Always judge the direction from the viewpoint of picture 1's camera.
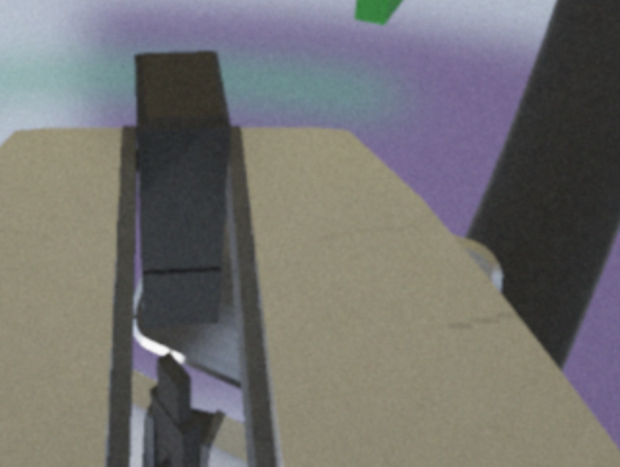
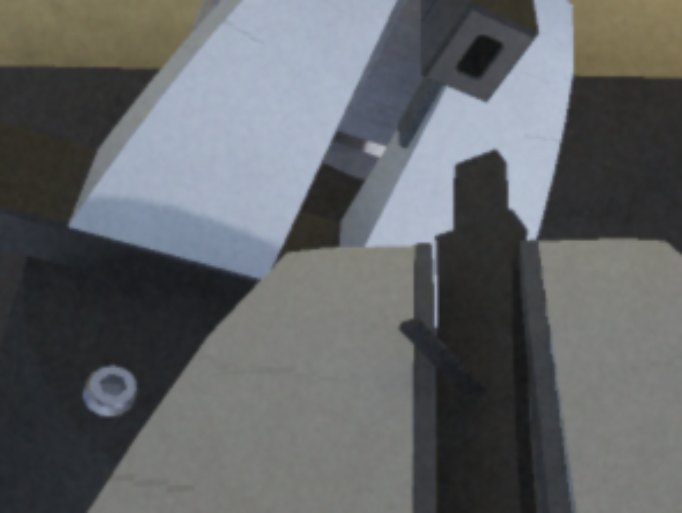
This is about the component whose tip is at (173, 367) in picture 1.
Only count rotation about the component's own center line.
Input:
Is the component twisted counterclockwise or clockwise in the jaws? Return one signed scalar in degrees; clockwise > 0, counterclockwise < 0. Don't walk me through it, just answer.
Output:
28
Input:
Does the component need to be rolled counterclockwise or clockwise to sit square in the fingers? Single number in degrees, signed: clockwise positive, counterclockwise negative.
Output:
-28
